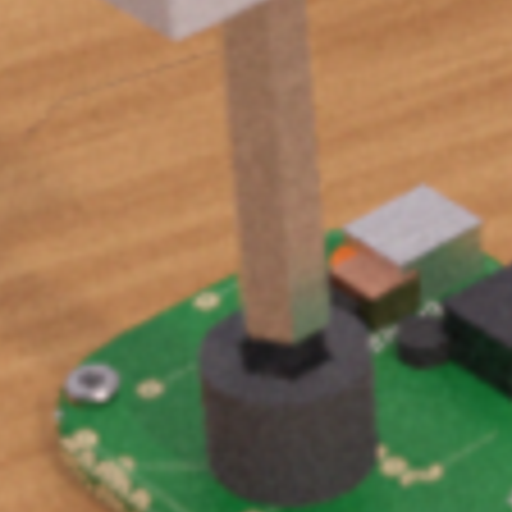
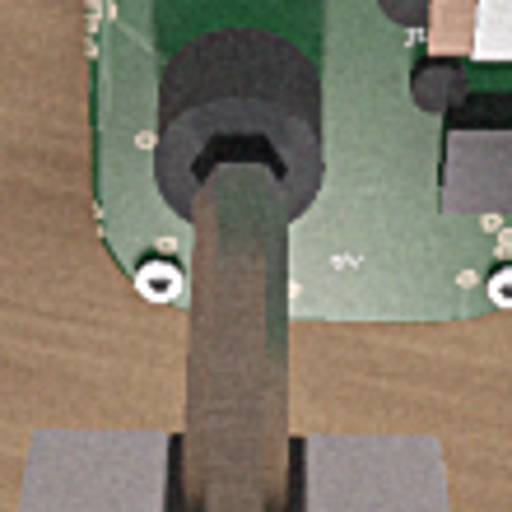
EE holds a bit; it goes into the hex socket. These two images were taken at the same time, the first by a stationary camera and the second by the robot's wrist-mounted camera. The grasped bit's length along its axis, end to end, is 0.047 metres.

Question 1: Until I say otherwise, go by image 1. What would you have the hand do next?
It's lined up and straight, so slide it straight in.
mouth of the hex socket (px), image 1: [284, 351]
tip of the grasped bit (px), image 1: [285, 319]
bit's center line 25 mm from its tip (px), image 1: [262, 35]
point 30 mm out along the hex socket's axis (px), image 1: [257, 10]
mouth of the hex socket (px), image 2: [239, 169]
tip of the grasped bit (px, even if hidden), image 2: [241, 193]
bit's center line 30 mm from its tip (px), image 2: [235, 467]
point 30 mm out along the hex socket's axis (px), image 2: [234, 435]
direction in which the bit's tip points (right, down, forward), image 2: [0.00, -0.70, 0.72]
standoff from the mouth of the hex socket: 2.9 mm
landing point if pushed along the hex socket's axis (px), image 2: [241, 170]
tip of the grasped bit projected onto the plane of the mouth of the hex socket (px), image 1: [288, 350]
